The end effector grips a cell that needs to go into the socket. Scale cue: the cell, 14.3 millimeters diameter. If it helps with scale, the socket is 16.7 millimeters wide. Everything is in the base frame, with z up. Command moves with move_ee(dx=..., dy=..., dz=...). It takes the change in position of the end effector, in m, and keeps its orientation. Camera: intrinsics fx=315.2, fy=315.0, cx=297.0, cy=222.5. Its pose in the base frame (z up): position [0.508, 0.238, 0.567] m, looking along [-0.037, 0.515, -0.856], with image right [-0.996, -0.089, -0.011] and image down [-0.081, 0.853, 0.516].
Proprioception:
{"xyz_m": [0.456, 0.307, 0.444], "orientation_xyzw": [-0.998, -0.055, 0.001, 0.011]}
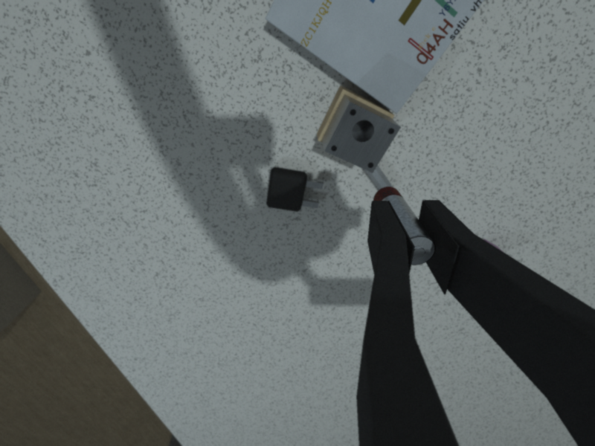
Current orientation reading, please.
[-0.998, -0.055, 0.001, 0.011]
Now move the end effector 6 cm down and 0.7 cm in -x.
move_ee(dx=-0.007, dy=0.000, dz=-0.060)
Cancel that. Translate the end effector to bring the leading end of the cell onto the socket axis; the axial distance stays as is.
move_ee(dx=0.000, dy=-0.012, dz=0.000)
